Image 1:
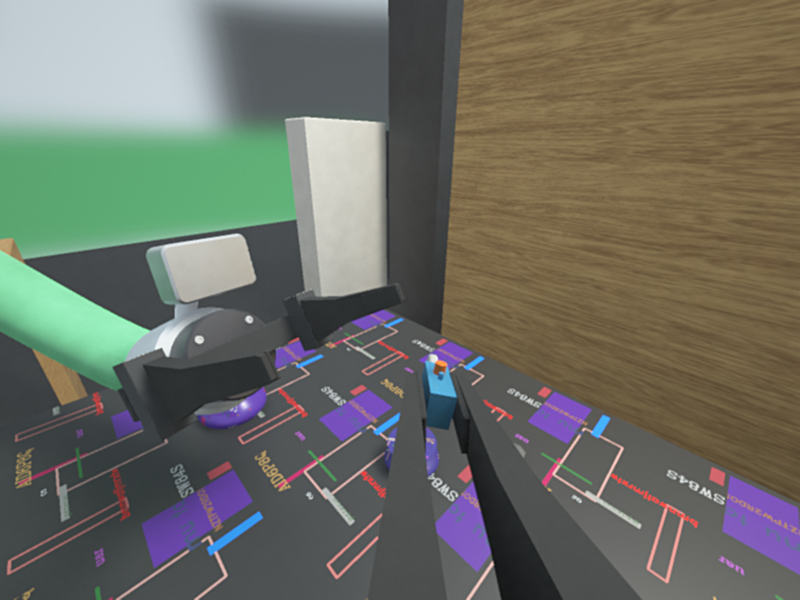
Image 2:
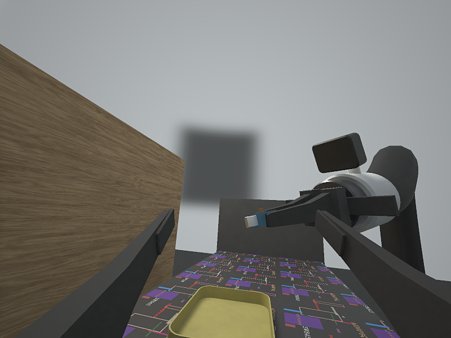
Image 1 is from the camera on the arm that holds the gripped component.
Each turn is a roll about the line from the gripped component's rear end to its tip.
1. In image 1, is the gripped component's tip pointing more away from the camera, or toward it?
away

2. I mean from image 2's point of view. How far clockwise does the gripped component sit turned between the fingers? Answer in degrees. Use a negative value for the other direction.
-10.9

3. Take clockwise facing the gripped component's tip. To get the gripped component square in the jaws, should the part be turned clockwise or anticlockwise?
clockwise

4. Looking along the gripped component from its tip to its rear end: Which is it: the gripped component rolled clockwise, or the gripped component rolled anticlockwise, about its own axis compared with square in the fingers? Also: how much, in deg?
10.9 deg anticlockwise

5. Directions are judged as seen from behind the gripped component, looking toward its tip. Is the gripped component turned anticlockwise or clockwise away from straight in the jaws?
clockwise
